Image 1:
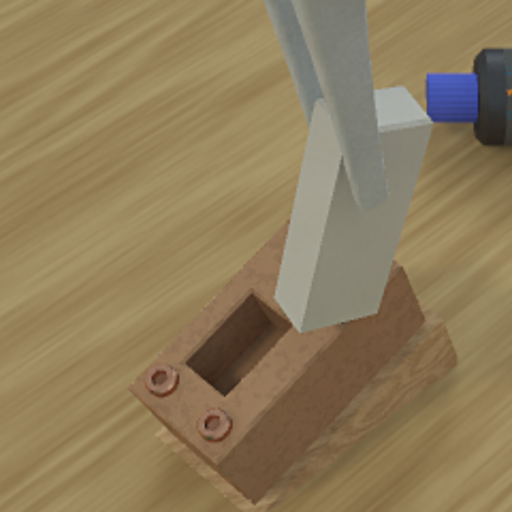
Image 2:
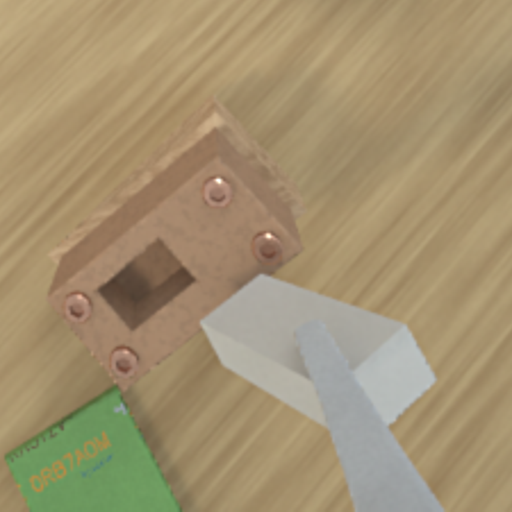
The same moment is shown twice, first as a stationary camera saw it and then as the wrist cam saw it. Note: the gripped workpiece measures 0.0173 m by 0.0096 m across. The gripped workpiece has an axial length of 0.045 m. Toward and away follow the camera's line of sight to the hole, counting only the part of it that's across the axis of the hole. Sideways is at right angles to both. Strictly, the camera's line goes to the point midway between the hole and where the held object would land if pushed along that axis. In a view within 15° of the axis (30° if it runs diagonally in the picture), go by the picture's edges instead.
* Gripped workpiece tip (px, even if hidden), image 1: (325, 308)
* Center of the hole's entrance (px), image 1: (237, 343)
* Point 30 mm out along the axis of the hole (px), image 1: (178, 262)
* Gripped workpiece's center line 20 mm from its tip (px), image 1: (346, 225)
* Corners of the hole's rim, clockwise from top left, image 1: (250, 291), (292, 324), (224, 396), (183, 362)
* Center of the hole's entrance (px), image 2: (145, 286)
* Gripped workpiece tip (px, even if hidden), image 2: (240, 317)
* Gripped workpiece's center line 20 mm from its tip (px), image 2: (296, 343)
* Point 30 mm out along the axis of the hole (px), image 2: (136, 365)
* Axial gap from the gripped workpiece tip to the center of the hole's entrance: 8 mm
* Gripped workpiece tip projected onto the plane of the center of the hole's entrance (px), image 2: (238, 297)
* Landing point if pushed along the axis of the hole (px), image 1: (337, 328)
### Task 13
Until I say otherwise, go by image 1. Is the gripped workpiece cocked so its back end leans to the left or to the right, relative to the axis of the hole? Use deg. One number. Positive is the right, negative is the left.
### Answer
31.6
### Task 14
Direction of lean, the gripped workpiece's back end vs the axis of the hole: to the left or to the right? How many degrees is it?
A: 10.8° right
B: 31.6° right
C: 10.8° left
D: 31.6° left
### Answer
B
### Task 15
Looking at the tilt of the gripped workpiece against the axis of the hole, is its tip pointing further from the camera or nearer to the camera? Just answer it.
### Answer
Nearer
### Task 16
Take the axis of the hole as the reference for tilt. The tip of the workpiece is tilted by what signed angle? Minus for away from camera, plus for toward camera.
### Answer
+2.4°
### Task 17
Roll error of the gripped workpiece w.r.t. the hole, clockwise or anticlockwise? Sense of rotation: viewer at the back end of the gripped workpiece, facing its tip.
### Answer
Clockwise
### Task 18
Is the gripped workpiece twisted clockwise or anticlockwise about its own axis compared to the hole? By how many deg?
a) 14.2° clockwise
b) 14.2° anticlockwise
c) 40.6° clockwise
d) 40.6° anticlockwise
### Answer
a
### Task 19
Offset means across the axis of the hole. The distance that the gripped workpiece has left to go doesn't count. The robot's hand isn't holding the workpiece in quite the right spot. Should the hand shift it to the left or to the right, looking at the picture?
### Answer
It should shift it to the left.
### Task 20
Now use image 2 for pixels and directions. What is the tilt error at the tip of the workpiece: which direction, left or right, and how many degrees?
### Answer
Left, 26.7°
